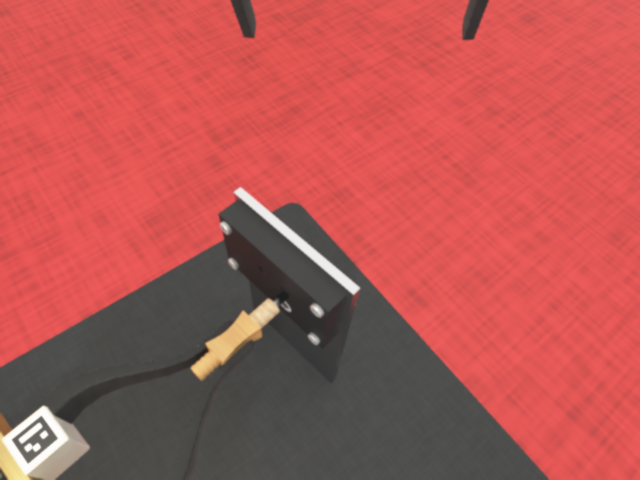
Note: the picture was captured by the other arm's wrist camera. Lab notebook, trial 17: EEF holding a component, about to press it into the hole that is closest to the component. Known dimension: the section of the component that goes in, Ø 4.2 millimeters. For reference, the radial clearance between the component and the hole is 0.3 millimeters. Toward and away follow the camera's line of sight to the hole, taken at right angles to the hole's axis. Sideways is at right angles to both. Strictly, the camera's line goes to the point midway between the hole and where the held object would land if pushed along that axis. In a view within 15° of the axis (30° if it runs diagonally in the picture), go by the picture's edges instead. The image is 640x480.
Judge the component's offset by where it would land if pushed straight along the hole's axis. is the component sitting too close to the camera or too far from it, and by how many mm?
too close to the camera, 3.2 mm
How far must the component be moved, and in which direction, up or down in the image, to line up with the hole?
1.8 mm up
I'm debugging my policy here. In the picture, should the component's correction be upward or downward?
Upward
